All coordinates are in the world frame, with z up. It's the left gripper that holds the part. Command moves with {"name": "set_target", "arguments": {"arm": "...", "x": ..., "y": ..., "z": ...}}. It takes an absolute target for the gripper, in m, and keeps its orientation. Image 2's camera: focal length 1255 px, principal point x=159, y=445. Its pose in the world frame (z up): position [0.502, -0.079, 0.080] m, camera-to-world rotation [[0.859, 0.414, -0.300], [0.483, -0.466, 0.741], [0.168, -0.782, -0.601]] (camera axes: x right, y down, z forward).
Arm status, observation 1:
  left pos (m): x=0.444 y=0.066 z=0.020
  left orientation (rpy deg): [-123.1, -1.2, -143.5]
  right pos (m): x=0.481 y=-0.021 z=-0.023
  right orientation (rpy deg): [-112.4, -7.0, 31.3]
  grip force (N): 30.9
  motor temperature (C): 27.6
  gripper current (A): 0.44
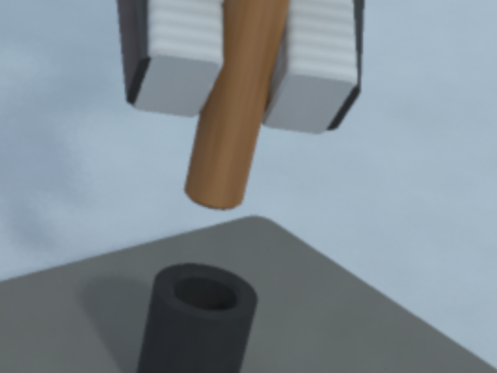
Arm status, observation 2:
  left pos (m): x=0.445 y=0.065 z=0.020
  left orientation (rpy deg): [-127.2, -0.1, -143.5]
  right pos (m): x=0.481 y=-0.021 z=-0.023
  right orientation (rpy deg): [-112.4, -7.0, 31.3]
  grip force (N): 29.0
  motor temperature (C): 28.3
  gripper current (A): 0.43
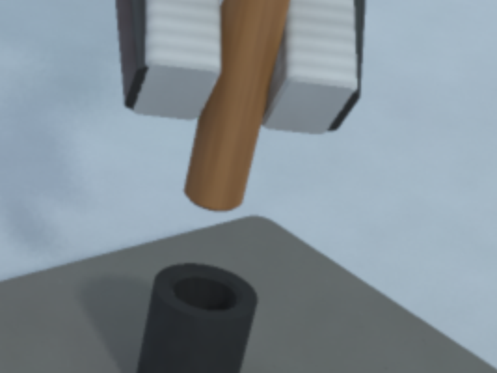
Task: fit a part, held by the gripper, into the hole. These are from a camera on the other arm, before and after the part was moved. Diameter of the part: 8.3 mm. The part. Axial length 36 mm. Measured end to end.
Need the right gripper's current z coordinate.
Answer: -0.023
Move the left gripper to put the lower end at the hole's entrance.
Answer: {"name": "set_target", "arguments": {"arm": "left", "x": 0.448, "y": 0.062, "z": 0.008}}
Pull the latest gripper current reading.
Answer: 0.43 A
